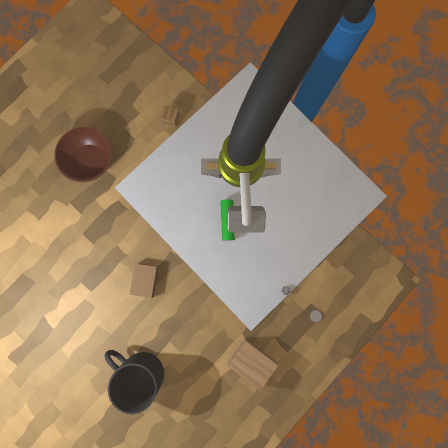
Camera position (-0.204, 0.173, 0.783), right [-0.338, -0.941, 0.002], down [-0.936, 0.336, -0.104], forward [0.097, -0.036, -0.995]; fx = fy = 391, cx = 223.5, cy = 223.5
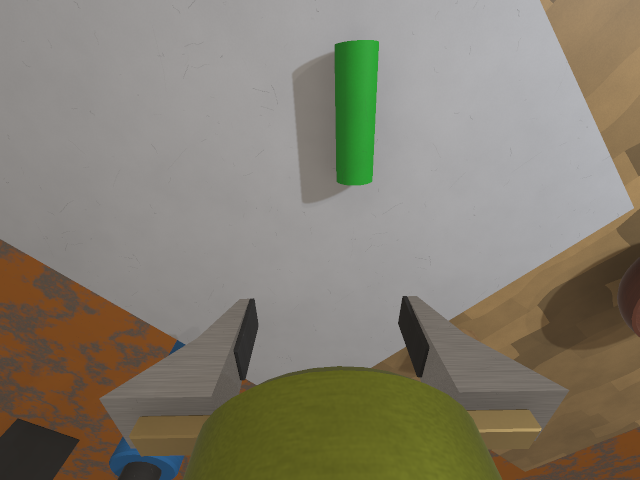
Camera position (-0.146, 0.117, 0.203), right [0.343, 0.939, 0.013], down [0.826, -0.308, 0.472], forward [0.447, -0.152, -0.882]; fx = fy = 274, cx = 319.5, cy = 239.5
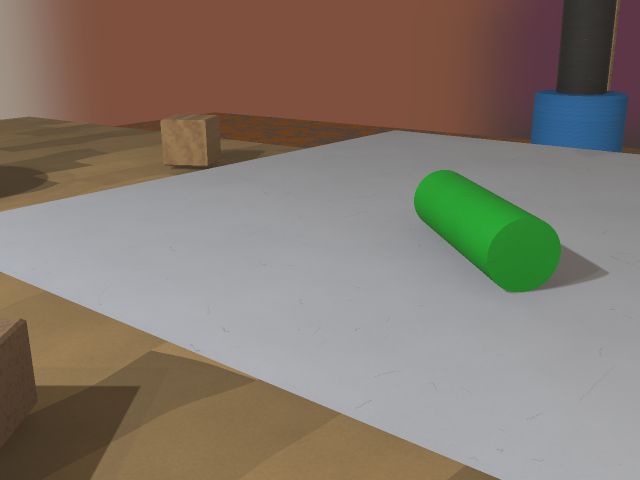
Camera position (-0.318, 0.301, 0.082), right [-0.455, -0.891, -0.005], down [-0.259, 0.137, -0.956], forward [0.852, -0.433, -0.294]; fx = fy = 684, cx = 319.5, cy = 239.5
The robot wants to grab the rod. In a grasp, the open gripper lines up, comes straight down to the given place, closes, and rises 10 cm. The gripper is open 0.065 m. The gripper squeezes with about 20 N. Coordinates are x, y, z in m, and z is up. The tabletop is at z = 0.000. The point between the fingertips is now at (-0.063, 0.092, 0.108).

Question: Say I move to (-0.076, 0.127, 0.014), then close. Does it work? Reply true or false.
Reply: false

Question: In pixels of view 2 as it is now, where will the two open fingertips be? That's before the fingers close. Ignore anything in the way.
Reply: (317, 193) and (407, 192)

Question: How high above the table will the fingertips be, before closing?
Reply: 0.014 m

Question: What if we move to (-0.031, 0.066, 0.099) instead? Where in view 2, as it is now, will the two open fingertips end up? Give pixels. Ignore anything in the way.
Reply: (243, 352) and (361, 350)

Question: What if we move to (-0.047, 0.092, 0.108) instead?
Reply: (271, 334) and (406, 332)

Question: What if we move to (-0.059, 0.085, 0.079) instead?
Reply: (258, 282) and (374, 280)

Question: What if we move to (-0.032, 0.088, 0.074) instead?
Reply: (284, 310) and (389, 308)
